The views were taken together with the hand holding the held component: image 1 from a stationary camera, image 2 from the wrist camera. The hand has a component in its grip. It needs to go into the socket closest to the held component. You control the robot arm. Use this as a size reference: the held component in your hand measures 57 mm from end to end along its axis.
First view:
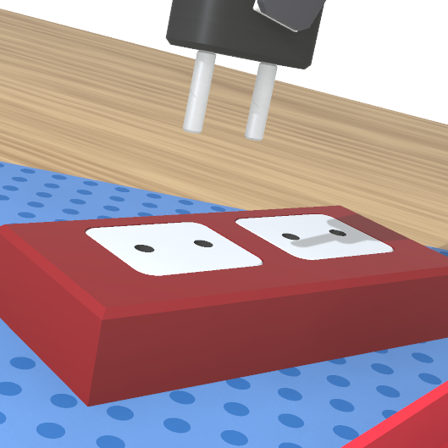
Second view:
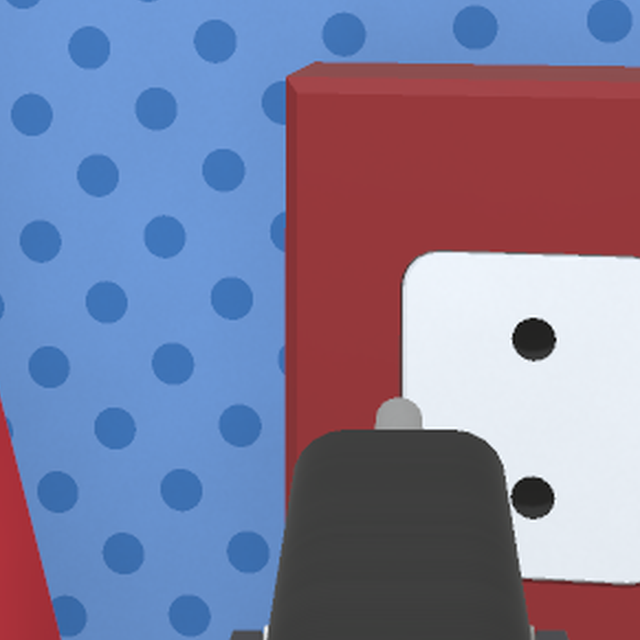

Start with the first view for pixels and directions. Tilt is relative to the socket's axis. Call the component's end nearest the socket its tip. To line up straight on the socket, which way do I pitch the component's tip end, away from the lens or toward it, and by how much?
Away from the lens, 8°
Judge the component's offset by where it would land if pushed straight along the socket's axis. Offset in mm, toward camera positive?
11 mm
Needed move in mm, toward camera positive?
-11 mm
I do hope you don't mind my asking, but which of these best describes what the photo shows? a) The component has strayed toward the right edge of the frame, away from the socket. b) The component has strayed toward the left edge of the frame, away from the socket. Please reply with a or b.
a
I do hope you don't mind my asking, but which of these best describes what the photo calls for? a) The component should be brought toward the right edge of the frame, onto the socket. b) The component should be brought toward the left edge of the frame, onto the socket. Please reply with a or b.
b
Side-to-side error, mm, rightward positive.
7 mm
